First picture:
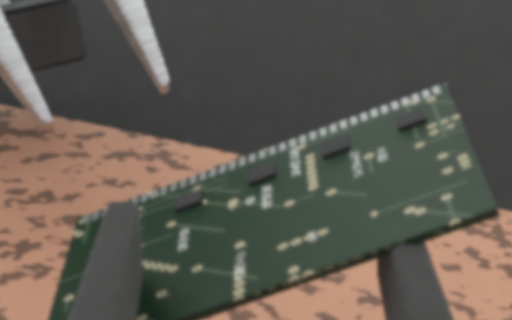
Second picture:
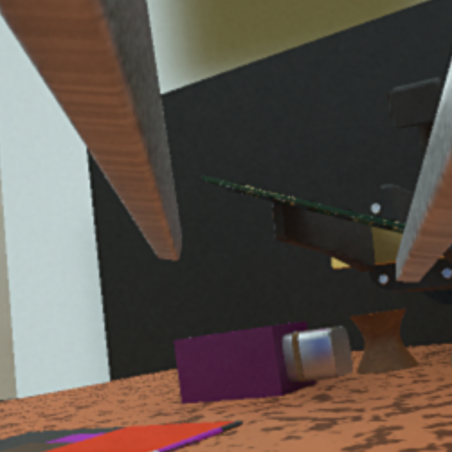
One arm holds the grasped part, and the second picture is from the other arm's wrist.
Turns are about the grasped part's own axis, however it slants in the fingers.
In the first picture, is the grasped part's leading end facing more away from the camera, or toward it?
away
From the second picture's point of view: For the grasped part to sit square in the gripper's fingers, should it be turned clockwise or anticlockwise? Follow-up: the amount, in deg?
anticlockwise, 21.1°
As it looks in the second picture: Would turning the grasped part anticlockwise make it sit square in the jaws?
yes
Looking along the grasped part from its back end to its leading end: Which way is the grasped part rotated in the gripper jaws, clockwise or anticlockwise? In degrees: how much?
anticlockwise, 21.1°
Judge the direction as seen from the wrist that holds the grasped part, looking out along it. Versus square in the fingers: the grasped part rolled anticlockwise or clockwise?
anticlockwise
